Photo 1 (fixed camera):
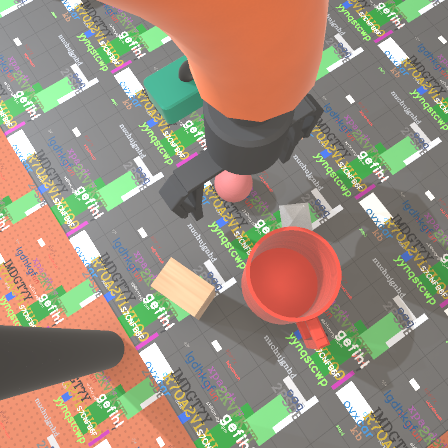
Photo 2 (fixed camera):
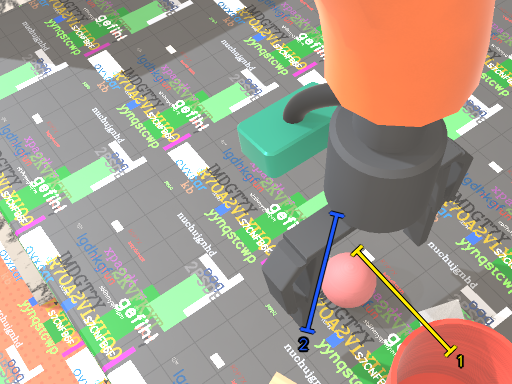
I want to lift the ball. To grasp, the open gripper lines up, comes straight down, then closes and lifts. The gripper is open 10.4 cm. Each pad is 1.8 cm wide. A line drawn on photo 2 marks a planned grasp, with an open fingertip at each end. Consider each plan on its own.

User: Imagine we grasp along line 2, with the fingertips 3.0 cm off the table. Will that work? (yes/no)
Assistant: no

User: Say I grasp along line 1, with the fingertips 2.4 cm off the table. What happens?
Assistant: A finger hits the mug on the way in.
